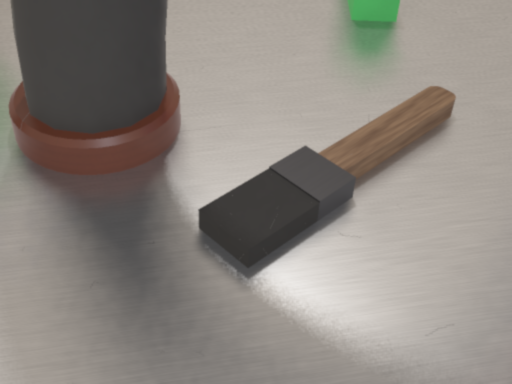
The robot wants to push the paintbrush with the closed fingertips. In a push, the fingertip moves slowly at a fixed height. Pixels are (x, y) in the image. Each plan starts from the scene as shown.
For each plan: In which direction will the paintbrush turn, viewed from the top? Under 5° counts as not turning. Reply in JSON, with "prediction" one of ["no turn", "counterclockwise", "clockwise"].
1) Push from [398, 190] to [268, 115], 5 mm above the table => {"prediction": "counterclockwise"}
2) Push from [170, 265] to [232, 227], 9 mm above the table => {"prediction": "no turn"}
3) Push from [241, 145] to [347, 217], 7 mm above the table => {"prediction": "counterclockwise"}
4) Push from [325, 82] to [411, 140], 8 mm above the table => {"prediction": "clockwise"}
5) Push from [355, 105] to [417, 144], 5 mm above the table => {"prediction": "clockwise"}
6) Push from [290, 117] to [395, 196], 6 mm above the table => {"prediction": "clockwise"}
